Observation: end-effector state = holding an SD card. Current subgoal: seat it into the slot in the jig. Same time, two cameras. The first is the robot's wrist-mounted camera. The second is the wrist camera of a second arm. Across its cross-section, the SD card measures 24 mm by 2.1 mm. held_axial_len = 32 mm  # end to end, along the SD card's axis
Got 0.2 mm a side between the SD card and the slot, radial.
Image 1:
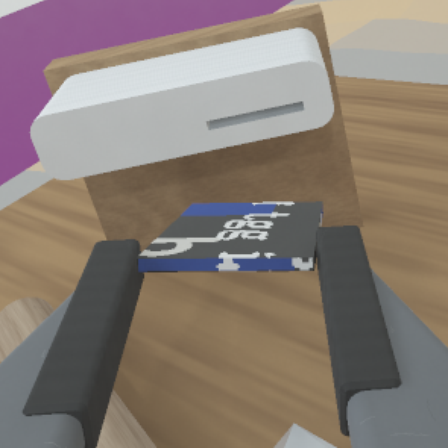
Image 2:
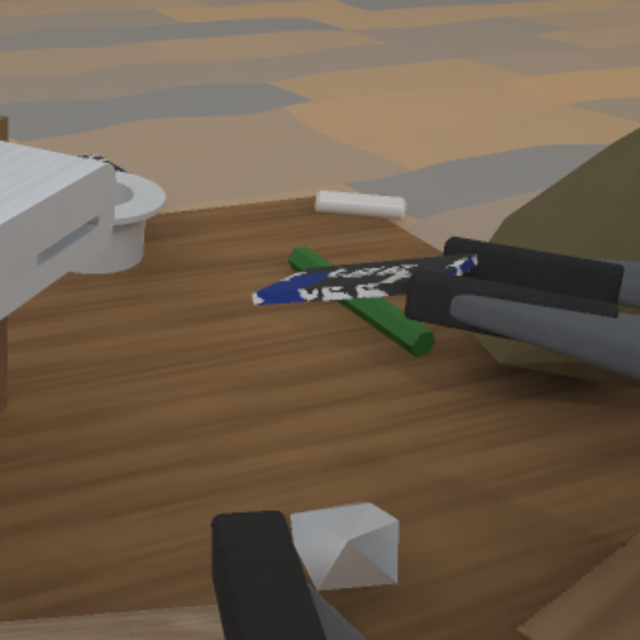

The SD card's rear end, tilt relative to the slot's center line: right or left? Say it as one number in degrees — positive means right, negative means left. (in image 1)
-8
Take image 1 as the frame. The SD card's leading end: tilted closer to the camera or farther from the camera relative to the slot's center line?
farther
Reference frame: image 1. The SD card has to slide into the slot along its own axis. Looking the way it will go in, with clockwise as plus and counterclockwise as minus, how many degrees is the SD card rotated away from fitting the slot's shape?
+9°
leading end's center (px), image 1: (257, 207)
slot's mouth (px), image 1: (255, 115)
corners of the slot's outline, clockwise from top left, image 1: (206, 121), (302, 101), (304, 110), (208, 130)
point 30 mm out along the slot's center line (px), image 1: (255, 176)
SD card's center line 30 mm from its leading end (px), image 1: (227, 259)
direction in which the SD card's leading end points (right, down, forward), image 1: [0.07, -0.04, 1.00]
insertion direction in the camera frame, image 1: [-0.07, -0.37, 0.93]
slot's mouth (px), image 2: (69, 239)
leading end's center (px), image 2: (281, 285)
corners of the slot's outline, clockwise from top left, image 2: (37, 254), (98, 214), (98, 226), (37, 267)
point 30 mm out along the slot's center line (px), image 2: (211, 274)
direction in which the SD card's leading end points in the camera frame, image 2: [-0.83, 0.08, 0.55]
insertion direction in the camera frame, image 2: [-0.90, -0.22, 0.37]
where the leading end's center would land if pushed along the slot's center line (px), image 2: (70, 235)
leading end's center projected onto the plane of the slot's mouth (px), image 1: (256, 112)
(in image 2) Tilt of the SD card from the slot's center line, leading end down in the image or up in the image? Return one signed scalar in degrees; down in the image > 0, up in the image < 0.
16
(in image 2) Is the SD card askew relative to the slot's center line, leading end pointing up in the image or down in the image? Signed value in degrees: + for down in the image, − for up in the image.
16
